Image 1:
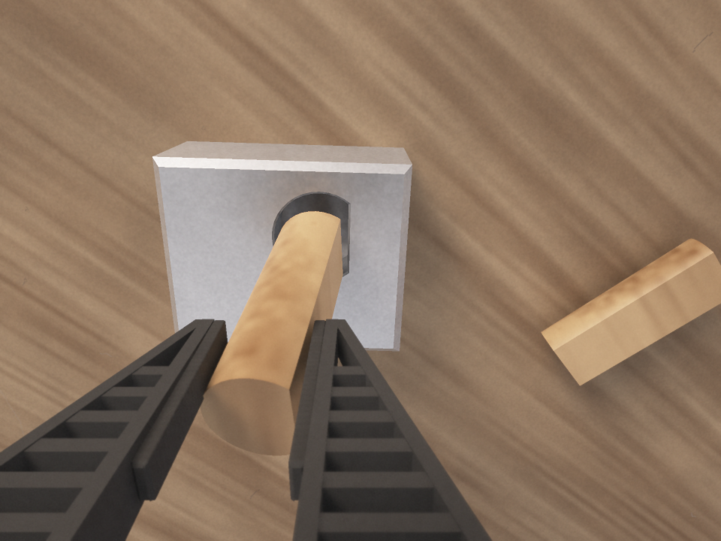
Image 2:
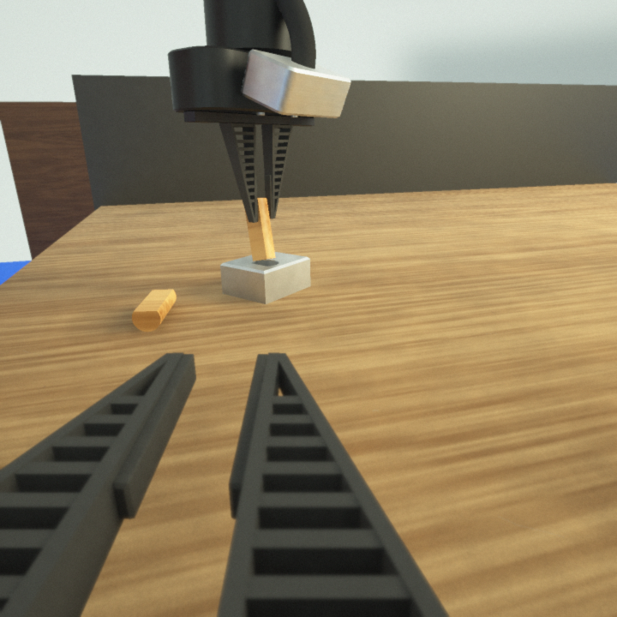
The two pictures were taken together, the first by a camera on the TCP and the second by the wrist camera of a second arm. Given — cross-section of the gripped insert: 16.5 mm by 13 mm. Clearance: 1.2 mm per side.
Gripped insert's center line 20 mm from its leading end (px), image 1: (296, 311)
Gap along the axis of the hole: 2.4 mm
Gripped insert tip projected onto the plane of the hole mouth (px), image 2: (264, 262)

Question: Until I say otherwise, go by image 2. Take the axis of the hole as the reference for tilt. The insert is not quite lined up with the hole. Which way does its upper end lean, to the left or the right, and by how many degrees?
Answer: To the left, 6°

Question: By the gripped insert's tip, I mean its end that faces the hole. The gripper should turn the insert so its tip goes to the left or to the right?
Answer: So the tip goes to the left.
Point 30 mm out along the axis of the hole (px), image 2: (263, 221)
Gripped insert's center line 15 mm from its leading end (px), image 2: (260, 238)

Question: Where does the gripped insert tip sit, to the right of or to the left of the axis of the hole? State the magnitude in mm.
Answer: 0.7 mm left

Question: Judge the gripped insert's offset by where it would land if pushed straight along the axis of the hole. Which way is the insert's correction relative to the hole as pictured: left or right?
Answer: Right
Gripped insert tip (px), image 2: (264, 259)
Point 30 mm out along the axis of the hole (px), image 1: (304, 302)

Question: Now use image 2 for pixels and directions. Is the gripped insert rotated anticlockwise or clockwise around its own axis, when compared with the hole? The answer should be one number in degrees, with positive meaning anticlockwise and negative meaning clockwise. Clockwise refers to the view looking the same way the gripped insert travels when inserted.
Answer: 2

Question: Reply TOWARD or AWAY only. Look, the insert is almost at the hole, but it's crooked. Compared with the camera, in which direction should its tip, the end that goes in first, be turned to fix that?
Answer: AWAY
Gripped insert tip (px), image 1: (318, 246)
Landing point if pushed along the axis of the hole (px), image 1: (319, 243)
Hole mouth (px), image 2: (265, 262)

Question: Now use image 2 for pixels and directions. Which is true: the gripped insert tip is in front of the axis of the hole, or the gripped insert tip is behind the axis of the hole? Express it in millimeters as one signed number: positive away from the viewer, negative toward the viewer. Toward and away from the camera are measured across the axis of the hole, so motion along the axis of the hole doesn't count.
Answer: 0.6

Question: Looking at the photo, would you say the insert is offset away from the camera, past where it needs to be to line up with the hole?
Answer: Yes
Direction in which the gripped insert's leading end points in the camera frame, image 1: [0.12, -0.59, 0.80]
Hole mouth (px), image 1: (319, 238)

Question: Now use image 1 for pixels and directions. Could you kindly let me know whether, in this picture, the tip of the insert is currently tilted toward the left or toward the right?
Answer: The tip is tilted toward the right.

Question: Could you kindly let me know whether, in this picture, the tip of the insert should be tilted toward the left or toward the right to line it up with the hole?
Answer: The tip should be tilted toward the left.
